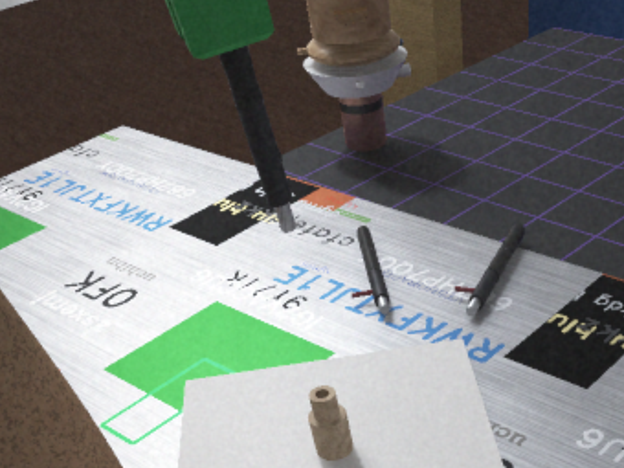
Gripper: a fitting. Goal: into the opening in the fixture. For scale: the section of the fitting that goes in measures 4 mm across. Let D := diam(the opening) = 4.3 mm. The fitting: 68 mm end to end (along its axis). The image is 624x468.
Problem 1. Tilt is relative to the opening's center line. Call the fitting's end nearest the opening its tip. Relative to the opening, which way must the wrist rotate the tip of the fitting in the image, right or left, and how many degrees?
Left, 5 degrees
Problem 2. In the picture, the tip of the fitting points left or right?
right
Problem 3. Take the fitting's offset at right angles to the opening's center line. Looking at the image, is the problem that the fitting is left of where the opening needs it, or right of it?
It's right of it.
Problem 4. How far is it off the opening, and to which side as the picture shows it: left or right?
1.4 mm to the right
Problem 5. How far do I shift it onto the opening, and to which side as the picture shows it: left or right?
1.4 mm to the left
